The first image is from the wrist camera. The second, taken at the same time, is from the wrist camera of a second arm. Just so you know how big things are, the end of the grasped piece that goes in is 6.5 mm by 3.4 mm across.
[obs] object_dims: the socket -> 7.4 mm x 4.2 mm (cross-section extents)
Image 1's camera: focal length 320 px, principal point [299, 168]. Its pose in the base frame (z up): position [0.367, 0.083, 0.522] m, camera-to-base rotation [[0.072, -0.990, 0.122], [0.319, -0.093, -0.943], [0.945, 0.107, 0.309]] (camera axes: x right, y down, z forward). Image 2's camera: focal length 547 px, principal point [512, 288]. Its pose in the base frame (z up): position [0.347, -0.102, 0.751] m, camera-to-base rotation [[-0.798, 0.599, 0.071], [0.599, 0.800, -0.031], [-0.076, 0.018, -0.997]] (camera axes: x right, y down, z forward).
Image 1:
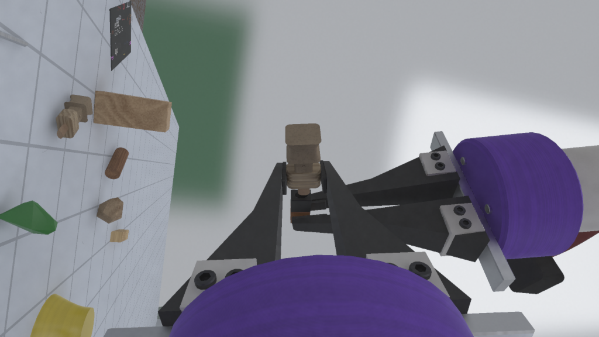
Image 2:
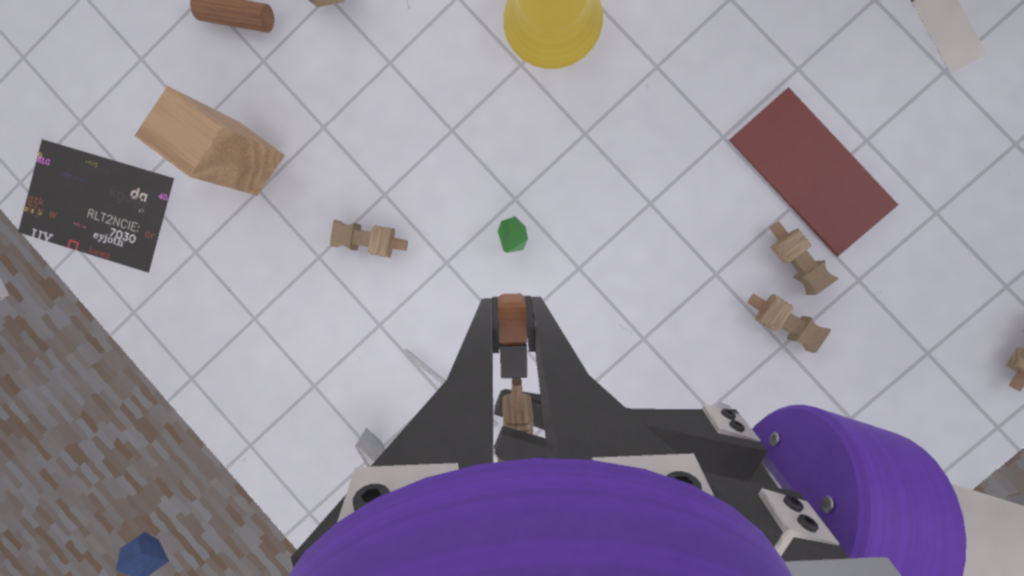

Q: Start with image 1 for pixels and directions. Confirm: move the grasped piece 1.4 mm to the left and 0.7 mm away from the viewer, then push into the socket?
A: No. Tilt the grasped piece's rear end 3° to the right, pivoting on its tip. Then make that move, and push it straight in.
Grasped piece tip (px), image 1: [303, 192]
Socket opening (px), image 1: [301, 194]
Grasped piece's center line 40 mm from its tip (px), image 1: [302, 139]
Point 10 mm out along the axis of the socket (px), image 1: [301, 183]
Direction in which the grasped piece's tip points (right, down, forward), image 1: [0.02, 0.67, 0.74]
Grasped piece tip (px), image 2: [516, 381]
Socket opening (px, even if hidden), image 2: [513, 370]
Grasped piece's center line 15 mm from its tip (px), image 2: [517, 422]
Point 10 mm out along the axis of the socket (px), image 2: [514, 399]
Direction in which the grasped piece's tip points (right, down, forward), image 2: [-0.02, -0.94, -0.34]
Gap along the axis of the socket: 2.9 mm
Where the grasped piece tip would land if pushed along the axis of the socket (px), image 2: [516, 372]
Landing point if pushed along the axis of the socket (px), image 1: [303, 196]
